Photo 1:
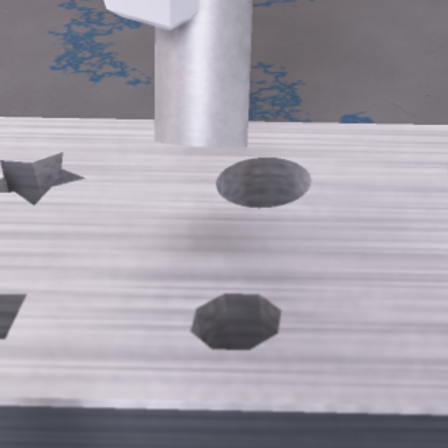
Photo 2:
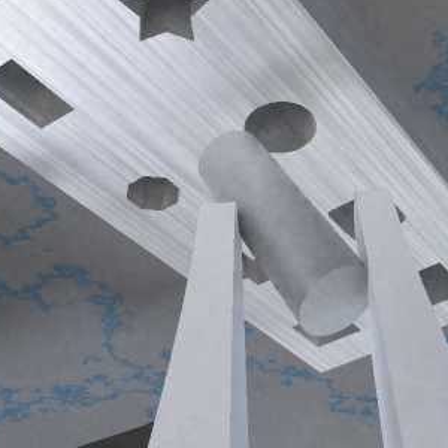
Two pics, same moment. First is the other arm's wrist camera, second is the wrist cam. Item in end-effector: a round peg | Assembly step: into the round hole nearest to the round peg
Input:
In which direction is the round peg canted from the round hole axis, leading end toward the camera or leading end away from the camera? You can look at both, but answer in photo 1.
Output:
Toward
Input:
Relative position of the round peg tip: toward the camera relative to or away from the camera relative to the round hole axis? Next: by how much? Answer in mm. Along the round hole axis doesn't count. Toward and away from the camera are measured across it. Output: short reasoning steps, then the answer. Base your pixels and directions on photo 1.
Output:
Photo 1: leading end at (201, 143), round hole at (263, 181)
Photo 2: leading end at (230, 160), round hole at (280, 128)
Let g be the gap along the axis, d the offset away from photo 1's camera, and s the offset to the right in photo 1
s ≈ -9.2 mm
In photo 1 it looks 6.2 mm out along the axis: 0.85 g + 0.52 d + 0.02 s = 6.2
In photo 2 it looks 5.8 mm out along the axis: 0.71 g - 0.47 d + 0.53 s = 5.8
Solving: g = 11.1 mm, d = -5.9 mm
Answer: 5.9 mm toward
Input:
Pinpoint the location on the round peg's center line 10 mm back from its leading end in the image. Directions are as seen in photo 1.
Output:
(202, 74)
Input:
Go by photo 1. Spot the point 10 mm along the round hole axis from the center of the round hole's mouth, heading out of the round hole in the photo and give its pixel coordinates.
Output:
(259, 126)
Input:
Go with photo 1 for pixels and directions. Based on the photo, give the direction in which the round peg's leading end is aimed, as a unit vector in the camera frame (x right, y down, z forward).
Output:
[-0.07, 0.96, 0.27]
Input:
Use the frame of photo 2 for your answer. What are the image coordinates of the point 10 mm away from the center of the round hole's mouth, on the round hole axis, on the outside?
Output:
(282, 162)
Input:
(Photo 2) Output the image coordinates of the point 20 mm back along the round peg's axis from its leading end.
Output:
(273, 216)
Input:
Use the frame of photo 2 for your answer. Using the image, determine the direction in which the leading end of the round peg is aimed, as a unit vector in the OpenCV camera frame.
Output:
[-0.46, -0.44, 0.77]
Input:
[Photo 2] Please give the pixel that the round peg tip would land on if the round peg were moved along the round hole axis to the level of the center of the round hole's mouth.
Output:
(230, 122)
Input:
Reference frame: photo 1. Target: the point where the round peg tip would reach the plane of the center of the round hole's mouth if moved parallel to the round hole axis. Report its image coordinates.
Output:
(209, 205)
